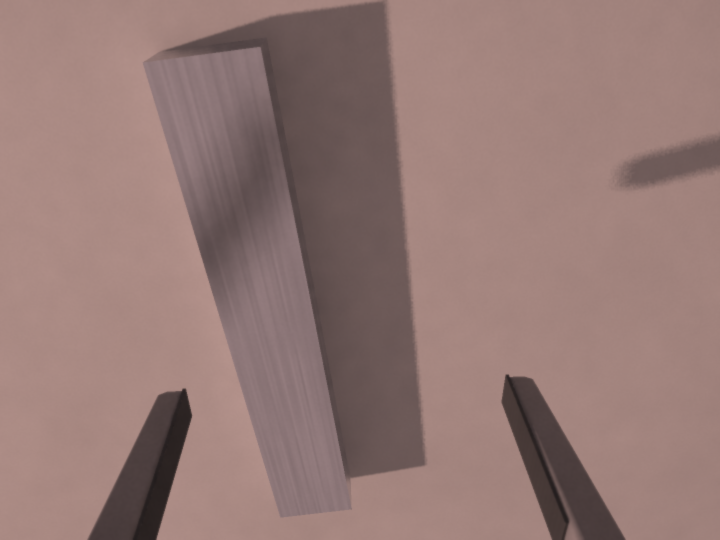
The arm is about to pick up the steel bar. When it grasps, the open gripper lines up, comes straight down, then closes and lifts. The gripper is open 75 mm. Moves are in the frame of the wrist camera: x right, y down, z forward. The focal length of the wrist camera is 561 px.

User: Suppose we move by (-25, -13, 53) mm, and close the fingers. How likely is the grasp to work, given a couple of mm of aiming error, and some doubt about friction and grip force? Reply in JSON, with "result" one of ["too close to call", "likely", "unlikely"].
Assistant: {"result": "likely"}
